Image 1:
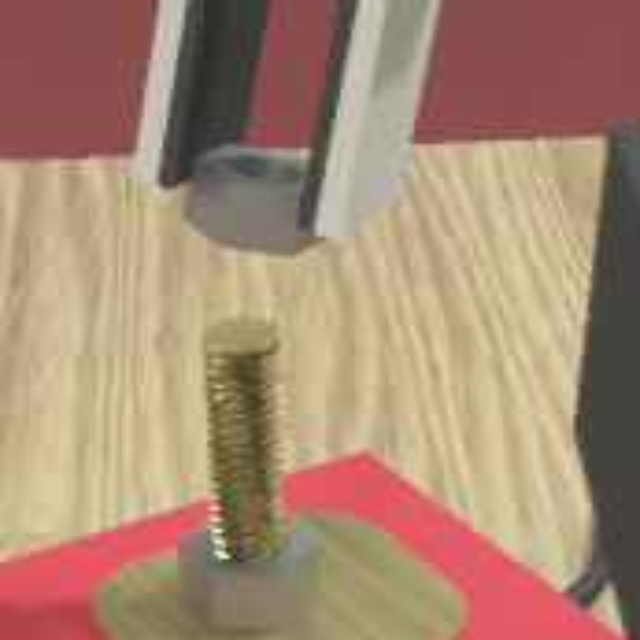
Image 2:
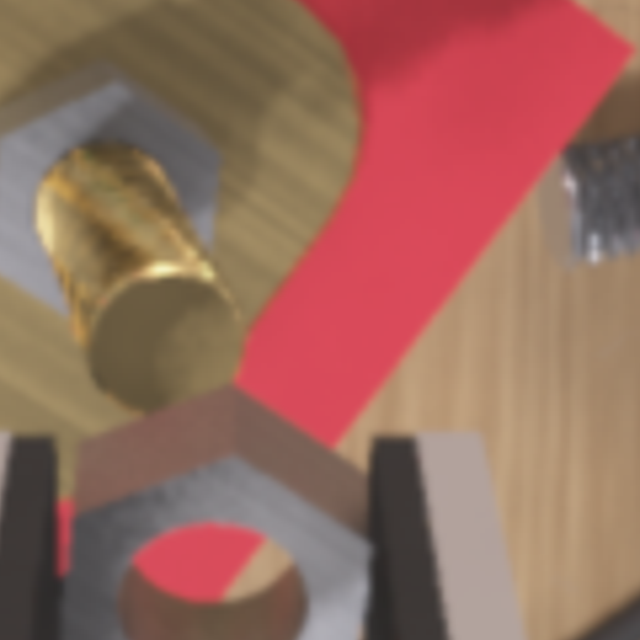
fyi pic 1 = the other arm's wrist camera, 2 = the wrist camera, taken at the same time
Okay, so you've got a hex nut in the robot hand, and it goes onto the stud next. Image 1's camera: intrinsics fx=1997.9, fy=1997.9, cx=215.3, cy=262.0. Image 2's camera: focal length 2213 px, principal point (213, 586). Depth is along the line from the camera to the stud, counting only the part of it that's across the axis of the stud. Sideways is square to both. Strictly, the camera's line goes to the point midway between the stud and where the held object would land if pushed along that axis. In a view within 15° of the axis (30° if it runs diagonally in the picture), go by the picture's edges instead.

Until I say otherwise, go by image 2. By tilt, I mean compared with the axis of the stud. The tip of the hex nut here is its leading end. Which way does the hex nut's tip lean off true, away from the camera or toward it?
Toward

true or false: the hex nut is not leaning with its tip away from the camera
true

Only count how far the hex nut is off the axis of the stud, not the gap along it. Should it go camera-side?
Yes.

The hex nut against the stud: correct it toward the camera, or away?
toward the camera

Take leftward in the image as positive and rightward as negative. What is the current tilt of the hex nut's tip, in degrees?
-11°

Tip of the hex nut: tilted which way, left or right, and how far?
11° to the right
